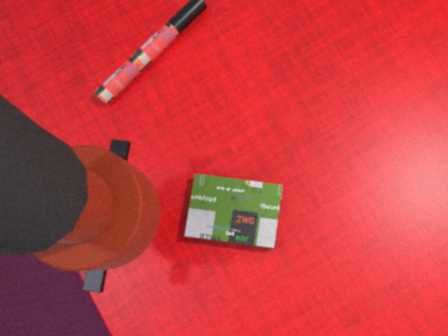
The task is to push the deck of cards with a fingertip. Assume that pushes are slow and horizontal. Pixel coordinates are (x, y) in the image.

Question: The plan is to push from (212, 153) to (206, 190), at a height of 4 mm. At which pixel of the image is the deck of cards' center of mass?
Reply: (234, 211)

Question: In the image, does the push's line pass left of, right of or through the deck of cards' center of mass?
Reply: Left of it

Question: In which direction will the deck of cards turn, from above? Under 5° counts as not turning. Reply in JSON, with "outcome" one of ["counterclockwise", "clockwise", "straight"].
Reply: {"outcome": "counterclockwise"}
